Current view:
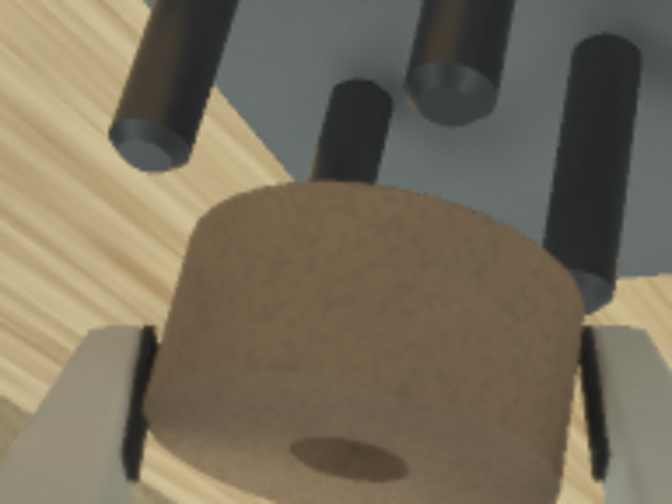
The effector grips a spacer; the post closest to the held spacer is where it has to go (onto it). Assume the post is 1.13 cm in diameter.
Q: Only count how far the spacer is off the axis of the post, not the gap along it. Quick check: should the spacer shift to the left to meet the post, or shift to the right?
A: It should shift to the right.
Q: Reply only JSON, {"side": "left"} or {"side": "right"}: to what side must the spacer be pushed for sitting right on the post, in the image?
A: {"side": "right"}
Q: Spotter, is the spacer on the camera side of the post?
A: Yes
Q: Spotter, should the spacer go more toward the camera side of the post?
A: No
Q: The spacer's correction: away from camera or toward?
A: Away from the camera.
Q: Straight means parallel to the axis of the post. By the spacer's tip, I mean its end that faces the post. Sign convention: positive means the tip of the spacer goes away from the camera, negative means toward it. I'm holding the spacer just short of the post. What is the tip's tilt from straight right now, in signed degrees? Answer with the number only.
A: -3
